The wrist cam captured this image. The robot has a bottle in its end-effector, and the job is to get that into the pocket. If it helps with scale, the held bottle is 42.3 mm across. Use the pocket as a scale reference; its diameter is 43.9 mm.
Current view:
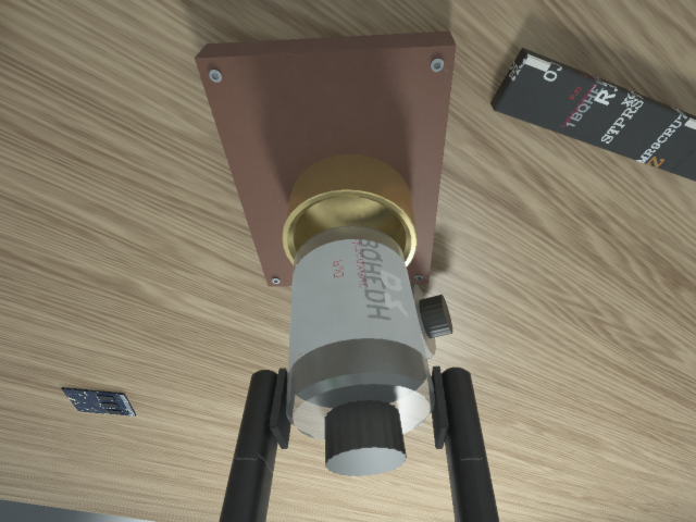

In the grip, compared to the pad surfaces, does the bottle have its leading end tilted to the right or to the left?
Left
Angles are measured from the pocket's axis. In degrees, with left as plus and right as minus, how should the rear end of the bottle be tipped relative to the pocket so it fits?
+5.5°
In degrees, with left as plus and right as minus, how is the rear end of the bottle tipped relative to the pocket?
-5.5°
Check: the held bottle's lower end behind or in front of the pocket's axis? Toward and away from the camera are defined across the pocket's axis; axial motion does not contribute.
Behind
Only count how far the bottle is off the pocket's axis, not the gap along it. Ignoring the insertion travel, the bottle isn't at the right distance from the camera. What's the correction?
Bring it closer to the camera.
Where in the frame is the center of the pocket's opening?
(349, 245)
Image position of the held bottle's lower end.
(348, 264)
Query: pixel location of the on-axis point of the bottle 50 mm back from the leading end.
(359, 384)
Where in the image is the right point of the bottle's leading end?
(397, 263)
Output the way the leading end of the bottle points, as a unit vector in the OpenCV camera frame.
[-0.07, -0.71, 0.70]
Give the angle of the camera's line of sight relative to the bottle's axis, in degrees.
45.8°
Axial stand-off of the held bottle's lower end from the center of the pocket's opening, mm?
5 mm
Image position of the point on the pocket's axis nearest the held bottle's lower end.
(348, 255)
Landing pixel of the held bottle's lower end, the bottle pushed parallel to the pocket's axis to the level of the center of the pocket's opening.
(349, 254)
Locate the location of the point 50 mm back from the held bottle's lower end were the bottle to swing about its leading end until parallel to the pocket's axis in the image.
(343, 385)
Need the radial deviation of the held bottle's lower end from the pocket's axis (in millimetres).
5 mm
